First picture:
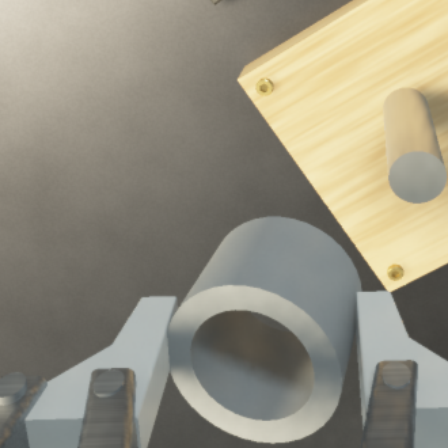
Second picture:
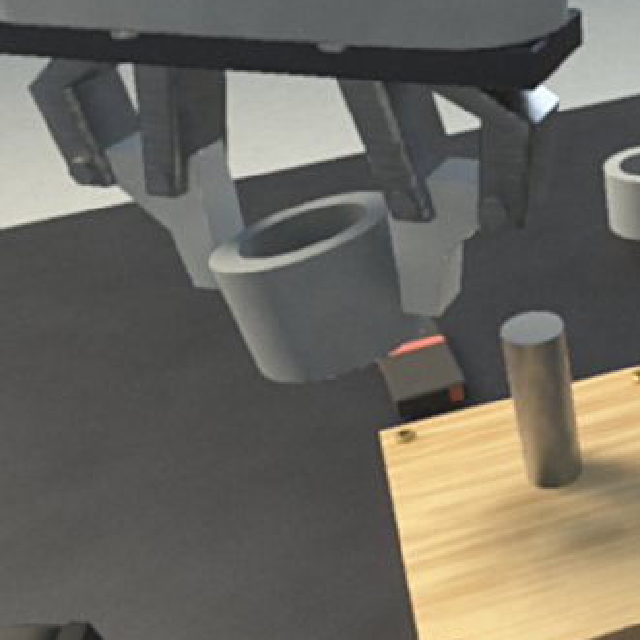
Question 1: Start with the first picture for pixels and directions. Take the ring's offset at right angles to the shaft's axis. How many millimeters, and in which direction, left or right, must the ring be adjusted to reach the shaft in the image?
27.2 mm, right
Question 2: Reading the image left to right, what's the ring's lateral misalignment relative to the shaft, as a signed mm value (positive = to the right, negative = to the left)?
-27.2 mm
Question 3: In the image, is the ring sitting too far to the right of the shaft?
No
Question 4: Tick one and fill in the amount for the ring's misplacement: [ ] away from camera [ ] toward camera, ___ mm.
Away from camera, 21.2 mm
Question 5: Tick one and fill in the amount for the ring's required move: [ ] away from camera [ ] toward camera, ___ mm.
Toward camera, 21.2 mm
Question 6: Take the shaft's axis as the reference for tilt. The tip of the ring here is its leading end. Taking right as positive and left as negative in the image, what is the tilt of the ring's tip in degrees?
9°
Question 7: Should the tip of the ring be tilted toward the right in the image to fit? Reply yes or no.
no
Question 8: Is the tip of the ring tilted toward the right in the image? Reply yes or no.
yes
